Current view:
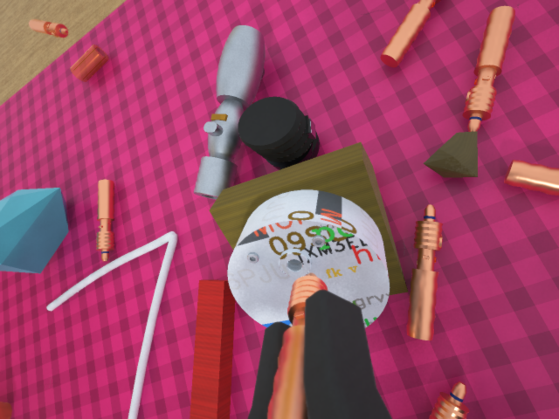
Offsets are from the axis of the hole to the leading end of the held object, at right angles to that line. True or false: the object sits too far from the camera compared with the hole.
False

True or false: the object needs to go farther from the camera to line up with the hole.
True

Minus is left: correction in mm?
-6 mm

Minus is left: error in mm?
6 mm

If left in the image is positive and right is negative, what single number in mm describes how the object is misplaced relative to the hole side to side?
-6 mm

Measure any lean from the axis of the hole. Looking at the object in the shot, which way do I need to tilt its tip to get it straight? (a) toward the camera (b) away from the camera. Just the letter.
a
